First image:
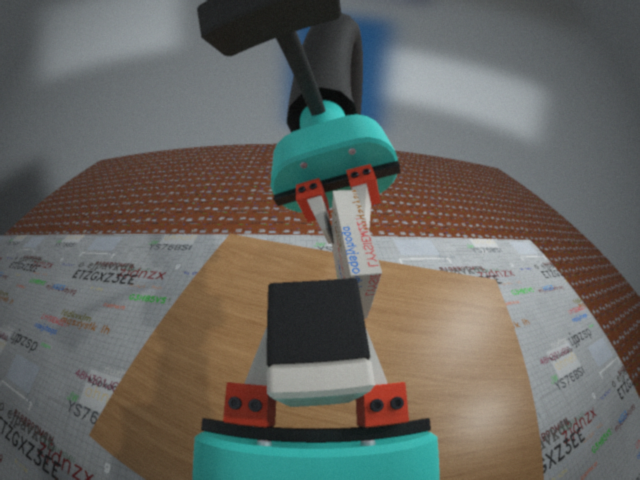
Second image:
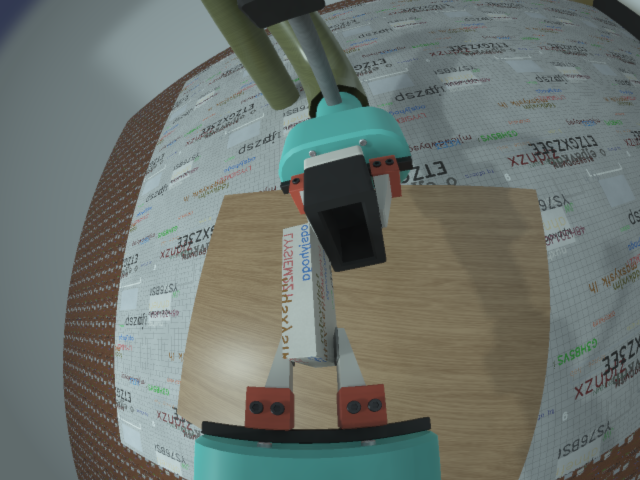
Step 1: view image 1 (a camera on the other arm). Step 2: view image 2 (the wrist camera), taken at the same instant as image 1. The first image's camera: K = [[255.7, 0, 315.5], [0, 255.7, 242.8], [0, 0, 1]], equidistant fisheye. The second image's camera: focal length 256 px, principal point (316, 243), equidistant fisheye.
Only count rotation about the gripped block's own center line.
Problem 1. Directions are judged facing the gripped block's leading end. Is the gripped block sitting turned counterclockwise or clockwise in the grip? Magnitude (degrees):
clockwise, 17°
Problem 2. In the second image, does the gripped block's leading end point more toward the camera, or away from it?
away
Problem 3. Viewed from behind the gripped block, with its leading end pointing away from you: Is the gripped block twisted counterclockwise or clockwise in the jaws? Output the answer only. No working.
counterclockwise
